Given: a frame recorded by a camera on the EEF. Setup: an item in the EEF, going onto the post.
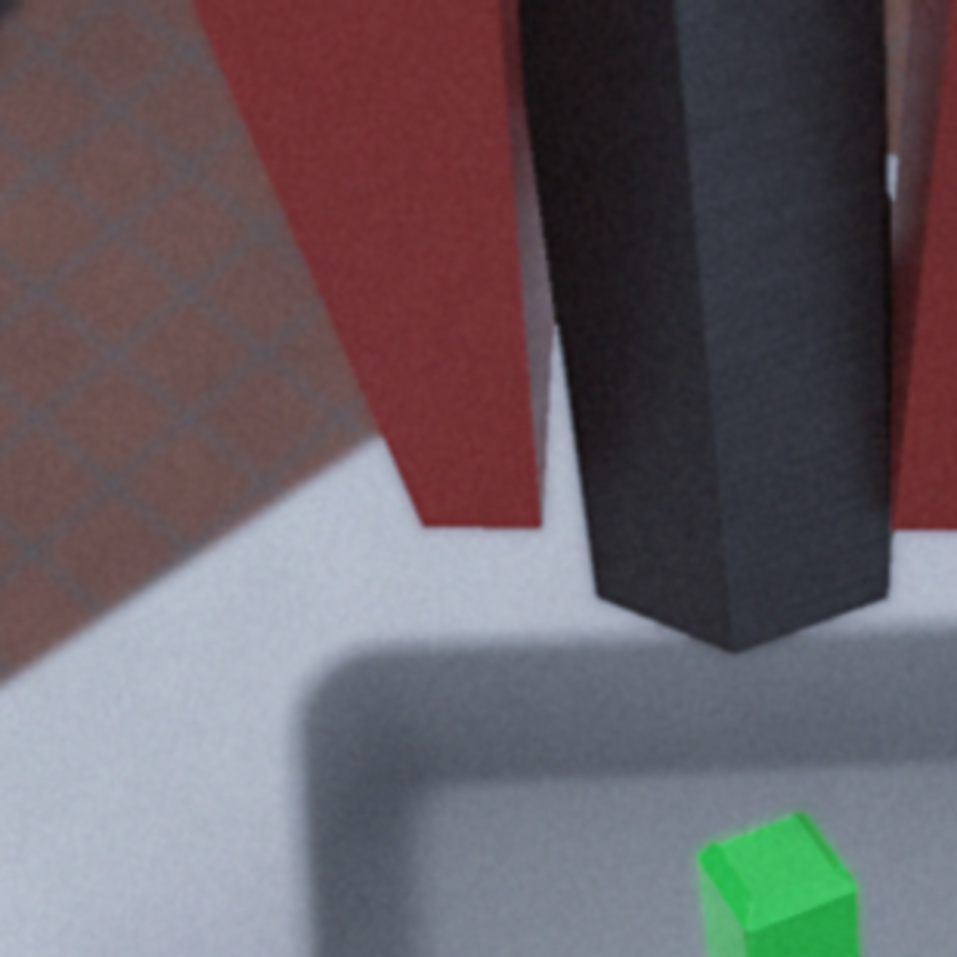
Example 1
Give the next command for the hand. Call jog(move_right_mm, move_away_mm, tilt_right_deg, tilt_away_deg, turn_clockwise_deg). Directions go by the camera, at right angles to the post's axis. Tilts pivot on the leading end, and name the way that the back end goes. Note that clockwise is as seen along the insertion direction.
jog(0.1, 0.0, 0, 0, 0)
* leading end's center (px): (748, 549)
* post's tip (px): (775, 856)
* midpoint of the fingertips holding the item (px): (717, 436)
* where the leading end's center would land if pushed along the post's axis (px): (773, 857)
